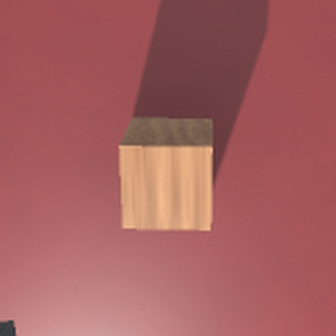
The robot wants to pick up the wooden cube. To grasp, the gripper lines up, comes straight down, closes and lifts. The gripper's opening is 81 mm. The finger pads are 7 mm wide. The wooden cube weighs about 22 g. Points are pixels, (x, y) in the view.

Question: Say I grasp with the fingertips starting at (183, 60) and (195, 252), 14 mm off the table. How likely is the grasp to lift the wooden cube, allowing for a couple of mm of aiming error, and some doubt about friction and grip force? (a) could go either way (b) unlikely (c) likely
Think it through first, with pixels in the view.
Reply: Way in: clear.
The fingers overlap it by 19 mm from their tips.
Width at the pads: 32 mm
Once gripped, the pads press on it head-on.
Weight: about 22 g
Center of mass: (169, 171), 8 mm horizontally from the middle of where it's gripped
The pads can hold that.
Answer: c
